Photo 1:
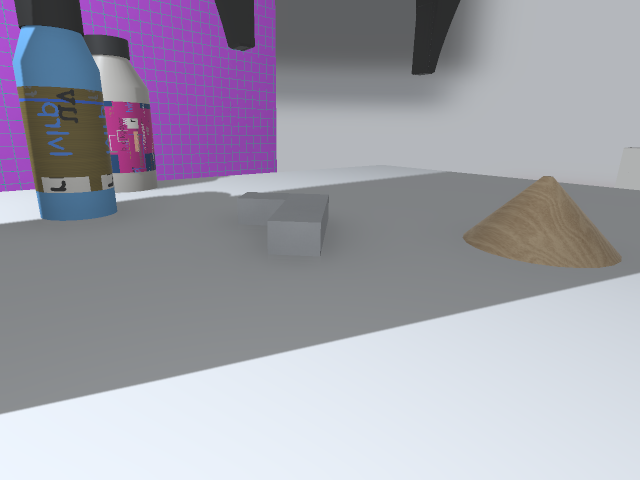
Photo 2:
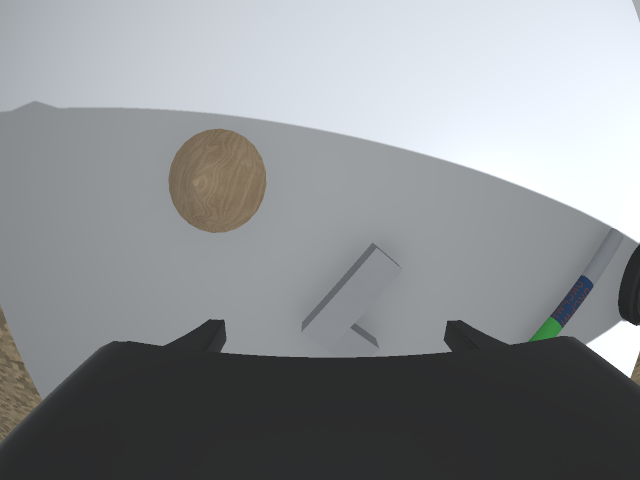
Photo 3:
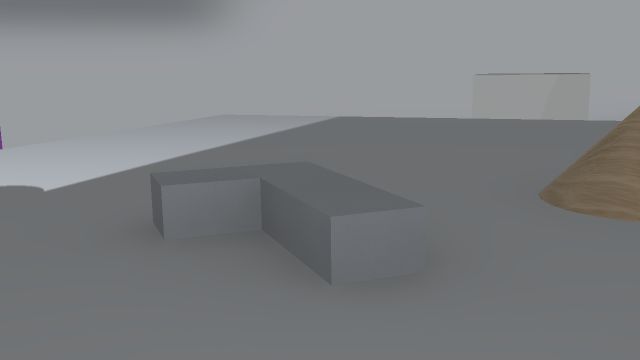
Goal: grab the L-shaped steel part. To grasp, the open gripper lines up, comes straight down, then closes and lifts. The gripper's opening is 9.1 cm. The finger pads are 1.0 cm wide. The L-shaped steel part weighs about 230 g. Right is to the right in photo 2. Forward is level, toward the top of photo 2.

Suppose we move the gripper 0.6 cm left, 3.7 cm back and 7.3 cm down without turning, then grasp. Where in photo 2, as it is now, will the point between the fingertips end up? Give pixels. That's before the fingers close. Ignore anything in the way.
(320, 329)

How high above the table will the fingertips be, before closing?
0.5 cm

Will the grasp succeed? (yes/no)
yes
